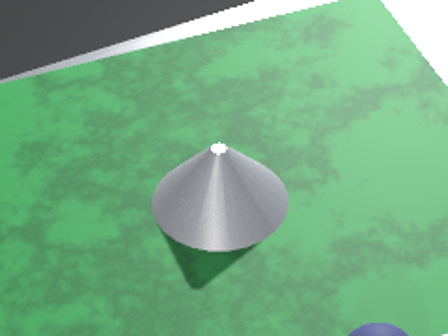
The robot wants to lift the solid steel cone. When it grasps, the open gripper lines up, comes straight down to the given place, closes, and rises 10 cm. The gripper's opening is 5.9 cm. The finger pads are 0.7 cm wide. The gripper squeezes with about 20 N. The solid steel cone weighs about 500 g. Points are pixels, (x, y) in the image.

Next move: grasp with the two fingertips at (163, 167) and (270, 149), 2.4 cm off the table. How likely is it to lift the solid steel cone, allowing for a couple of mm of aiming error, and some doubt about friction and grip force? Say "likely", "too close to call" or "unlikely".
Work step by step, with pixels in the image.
Way in: clear.
The fingers overlap it by 1.4 cm from their tips.
They meet a corner or a slope.
That's too steep for friction to hold.
Answer: unlikely
